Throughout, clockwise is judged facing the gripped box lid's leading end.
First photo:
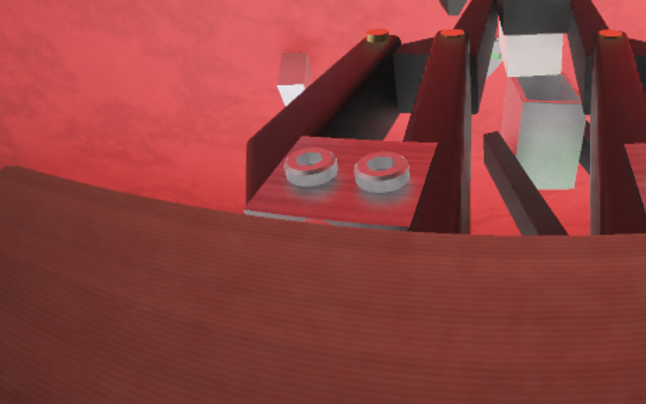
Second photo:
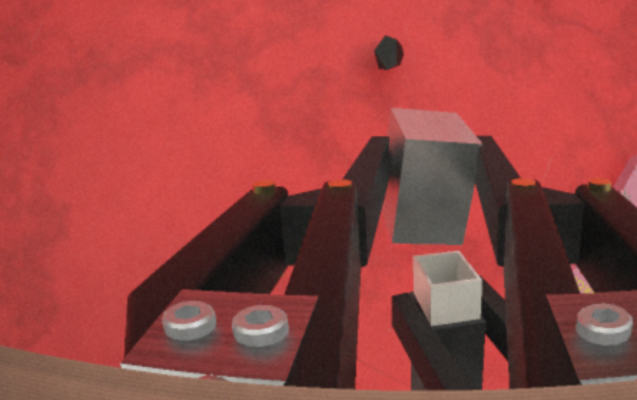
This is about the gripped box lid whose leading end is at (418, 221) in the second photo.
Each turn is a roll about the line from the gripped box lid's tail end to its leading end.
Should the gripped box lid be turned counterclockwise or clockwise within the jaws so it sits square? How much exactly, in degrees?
Counterclockwise, 12 deg
